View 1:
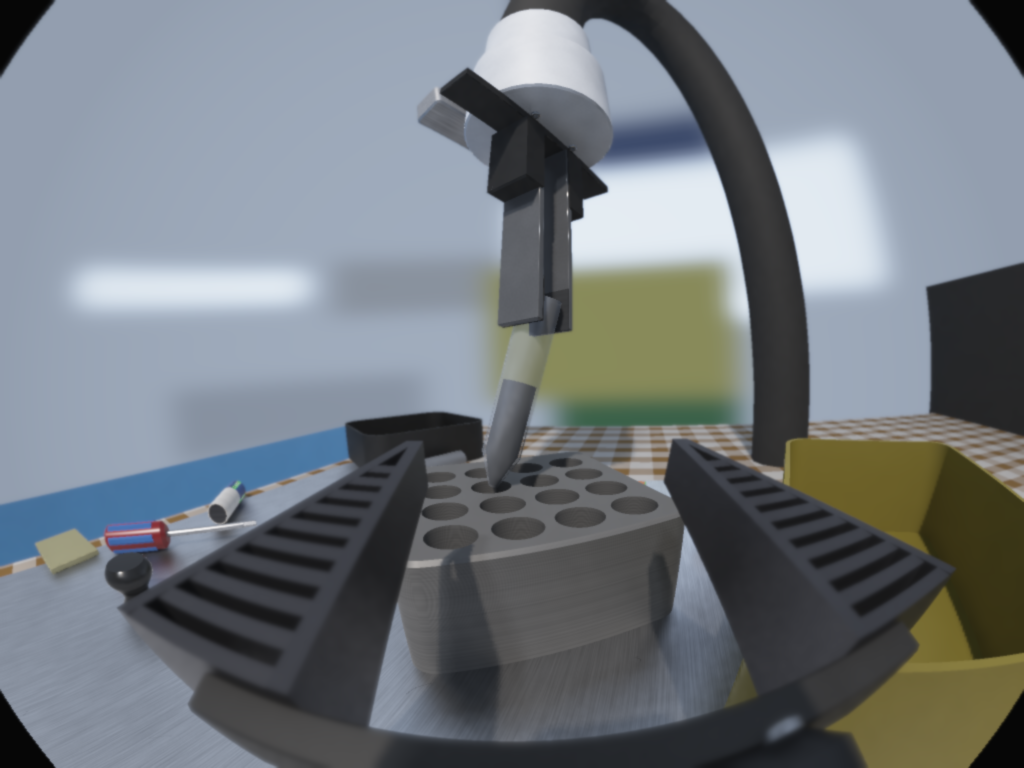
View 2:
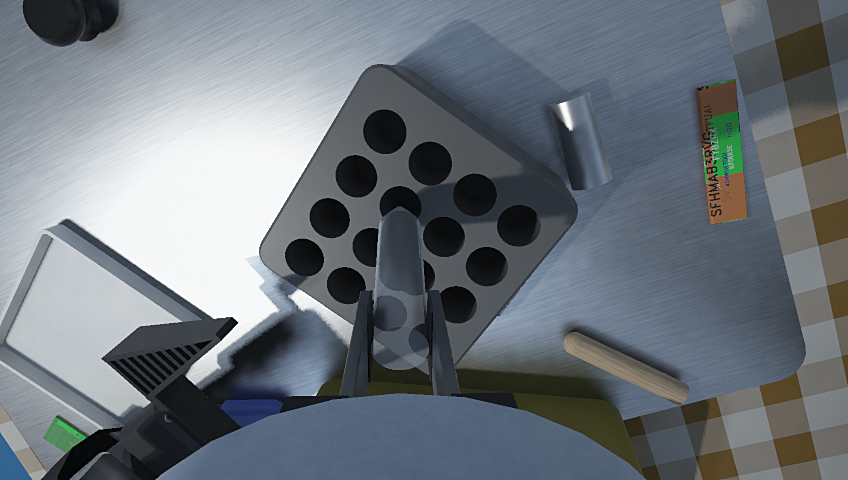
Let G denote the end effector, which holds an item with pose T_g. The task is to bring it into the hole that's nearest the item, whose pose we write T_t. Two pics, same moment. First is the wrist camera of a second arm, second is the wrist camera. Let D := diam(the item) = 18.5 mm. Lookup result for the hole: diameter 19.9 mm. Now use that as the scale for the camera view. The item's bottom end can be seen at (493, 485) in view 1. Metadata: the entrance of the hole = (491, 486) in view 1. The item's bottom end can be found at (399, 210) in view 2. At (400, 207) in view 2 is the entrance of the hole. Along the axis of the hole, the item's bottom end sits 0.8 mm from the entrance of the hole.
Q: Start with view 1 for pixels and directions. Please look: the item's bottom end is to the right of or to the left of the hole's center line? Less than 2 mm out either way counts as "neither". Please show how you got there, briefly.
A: Tip at (493, 485), hole at (491, 486)
Gap along the axis ≈ 0.8 mm
Pushed straight in, it lands at (493, 487)
Its miss has a component of 1.9 px to the right
Scale that way ≈ 2.05 px/mm
Offset = 1.9 / 2.05 = 0.9 mm
=> neither
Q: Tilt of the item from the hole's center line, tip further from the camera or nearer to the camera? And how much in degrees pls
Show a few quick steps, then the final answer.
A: If it were straight, the item would be seen about 71° from end-on
It's seen about 68° from end-on
Its tail end leans 71 - 68 = 3° nearer to the camera, so its tip points further from the camera
=> 3 degrees further
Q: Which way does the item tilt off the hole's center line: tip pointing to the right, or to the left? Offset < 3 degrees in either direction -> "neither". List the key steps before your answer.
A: Tip at (493, 485)
50 mm back along its center line: (519, 386)
If it were straight, that would be at (487, 382)
The difference has a component of 31.2 px to the right
At about 2.17 px/mm, that's 31.2 / 2.17 = 14.4 mm
Its tail end leans asin(14.4 / 50) = 17° that way, so its tip points to the left
=> left
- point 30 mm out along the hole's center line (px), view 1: (487, 426)
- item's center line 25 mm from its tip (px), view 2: (399, 238)
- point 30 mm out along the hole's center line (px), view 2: (388, 224)
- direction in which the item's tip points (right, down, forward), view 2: [-0.04, -0.53, 0.85]
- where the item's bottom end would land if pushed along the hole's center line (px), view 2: (400, 210)
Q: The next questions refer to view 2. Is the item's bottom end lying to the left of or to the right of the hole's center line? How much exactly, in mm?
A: 0.2 mm left
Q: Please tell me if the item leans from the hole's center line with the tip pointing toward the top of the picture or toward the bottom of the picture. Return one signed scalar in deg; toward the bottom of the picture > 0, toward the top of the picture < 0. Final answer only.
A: -14
